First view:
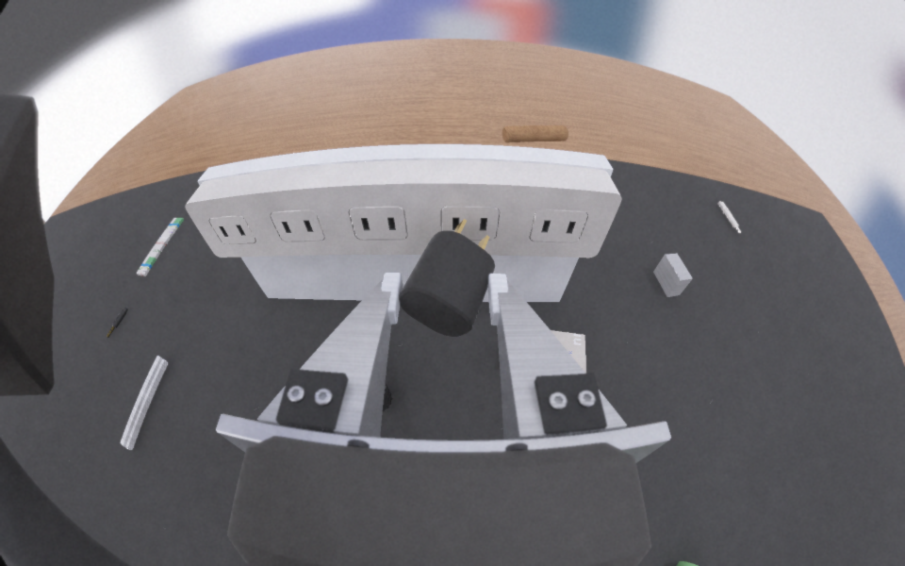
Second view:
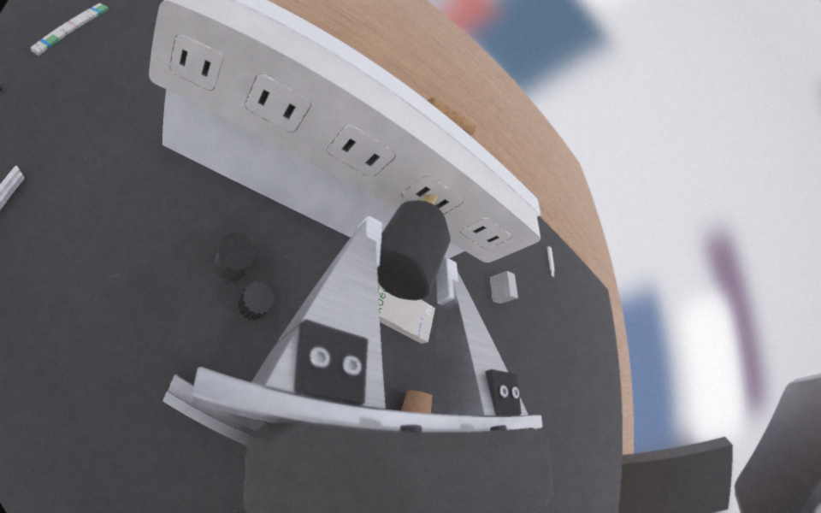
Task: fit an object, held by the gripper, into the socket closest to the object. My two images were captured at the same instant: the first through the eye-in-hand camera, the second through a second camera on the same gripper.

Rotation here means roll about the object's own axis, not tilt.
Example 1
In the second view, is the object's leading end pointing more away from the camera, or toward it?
Away

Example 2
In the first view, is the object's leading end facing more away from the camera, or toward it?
Away

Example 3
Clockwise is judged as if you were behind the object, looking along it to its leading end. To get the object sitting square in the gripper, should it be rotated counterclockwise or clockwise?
Counterclockwise

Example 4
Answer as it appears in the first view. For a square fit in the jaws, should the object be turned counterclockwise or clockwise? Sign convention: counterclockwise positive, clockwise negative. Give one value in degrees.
29.6

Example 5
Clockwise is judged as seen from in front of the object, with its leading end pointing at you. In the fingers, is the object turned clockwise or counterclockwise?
Counterclockwise

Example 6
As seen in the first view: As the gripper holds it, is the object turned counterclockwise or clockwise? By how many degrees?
Clockwise, 29.6 deg
